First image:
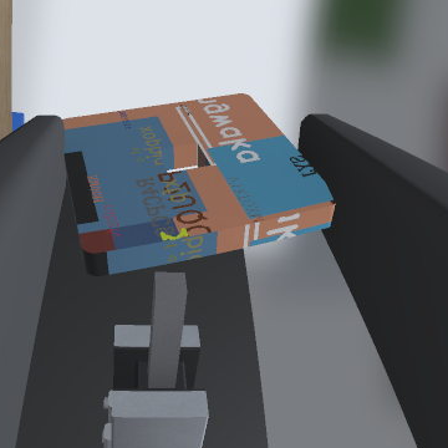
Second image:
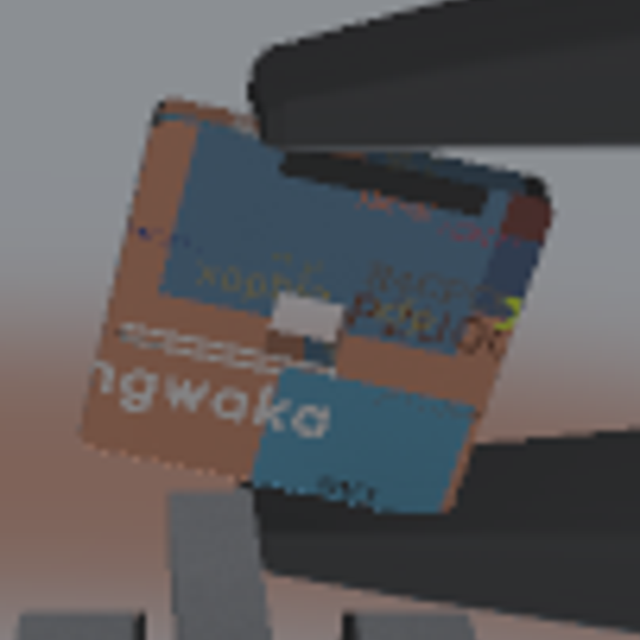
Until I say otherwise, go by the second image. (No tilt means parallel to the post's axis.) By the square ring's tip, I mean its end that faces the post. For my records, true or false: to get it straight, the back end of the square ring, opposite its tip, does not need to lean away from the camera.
False

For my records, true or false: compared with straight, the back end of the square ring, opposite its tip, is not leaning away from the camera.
True

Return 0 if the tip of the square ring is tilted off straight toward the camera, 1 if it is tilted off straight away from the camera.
1

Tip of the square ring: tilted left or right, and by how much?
Left by 6°

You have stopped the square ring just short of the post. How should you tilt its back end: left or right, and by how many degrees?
Left, 6°

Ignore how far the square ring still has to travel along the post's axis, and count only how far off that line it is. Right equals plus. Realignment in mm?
-12 mm

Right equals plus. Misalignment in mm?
12 mm

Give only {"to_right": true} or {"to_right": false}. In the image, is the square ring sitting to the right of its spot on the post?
{"to_right": true}
